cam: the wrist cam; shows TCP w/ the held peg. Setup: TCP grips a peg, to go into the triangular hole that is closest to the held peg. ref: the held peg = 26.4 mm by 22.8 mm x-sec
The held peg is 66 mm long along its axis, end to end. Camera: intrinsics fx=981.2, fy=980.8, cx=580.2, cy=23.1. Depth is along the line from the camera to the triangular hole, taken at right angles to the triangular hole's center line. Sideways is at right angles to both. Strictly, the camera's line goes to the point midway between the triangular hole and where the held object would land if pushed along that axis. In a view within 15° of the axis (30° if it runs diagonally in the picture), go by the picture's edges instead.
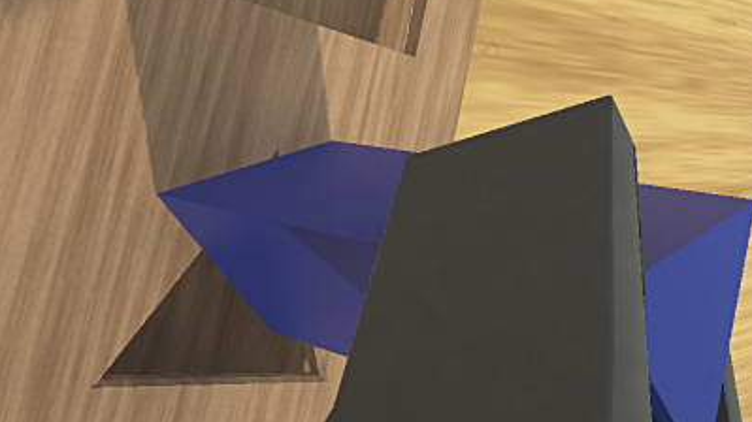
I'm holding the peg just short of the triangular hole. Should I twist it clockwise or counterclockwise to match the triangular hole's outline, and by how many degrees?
Counterclockwise, 36 degrees.

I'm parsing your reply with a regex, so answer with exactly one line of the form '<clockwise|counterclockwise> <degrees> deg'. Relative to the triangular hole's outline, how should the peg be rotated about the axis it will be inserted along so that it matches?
counterclockwise 36 deg

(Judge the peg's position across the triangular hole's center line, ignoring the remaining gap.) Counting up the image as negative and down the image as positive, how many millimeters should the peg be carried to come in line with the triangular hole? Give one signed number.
+10.3 mm

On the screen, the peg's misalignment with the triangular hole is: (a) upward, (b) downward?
(a) upward
